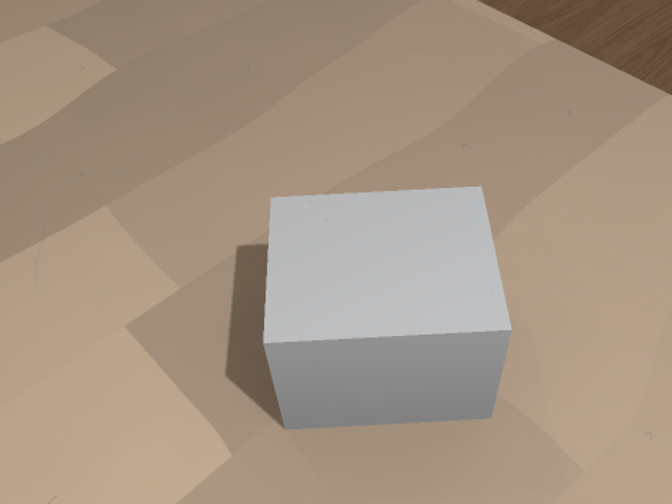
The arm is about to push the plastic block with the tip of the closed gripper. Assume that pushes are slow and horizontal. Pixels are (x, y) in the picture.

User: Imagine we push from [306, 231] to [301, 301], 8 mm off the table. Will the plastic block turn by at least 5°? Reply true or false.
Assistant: true
